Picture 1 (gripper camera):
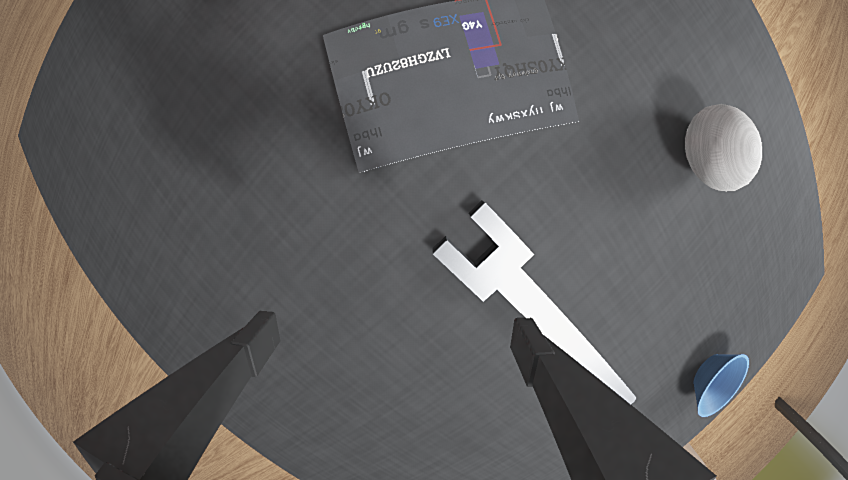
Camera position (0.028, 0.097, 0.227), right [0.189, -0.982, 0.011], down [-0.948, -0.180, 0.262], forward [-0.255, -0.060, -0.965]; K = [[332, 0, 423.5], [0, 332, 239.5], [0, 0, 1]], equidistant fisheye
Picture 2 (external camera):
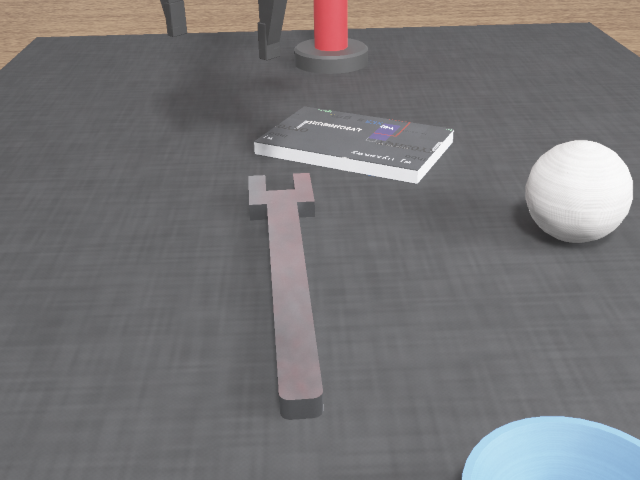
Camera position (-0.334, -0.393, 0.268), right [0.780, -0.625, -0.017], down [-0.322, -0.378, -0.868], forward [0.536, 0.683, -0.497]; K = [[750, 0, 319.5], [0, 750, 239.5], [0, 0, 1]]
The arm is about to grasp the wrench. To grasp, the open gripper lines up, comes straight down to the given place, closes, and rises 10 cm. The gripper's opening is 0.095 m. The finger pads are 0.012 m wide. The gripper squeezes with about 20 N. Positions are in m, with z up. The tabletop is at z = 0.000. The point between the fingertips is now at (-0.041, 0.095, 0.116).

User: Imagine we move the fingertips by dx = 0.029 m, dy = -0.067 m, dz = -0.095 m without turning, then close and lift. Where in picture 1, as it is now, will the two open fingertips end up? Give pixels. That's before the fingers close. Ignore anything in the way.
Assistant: (439, 232) and (575, 234)

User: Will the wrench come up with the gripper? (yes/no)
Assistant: no
